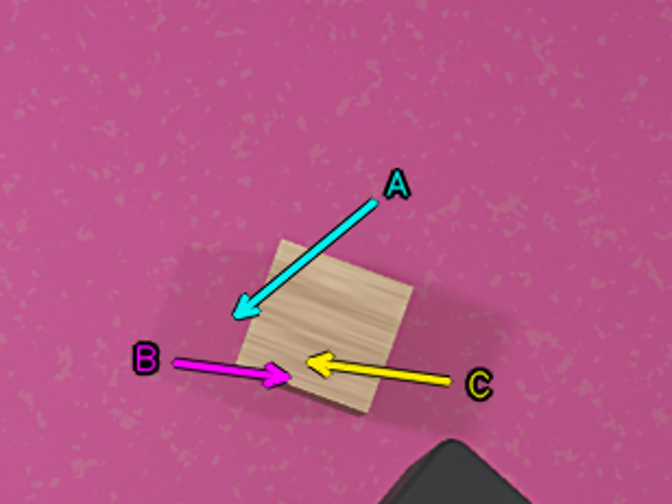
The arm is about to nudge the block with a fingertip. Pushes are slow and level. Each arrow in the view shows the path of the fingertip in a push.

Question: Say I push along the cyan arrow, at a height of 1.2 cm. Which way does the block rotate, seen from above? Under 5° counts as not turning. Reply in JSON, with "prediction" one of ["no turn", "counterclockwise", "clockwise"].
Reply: {"prediction": "counterclockwise"}
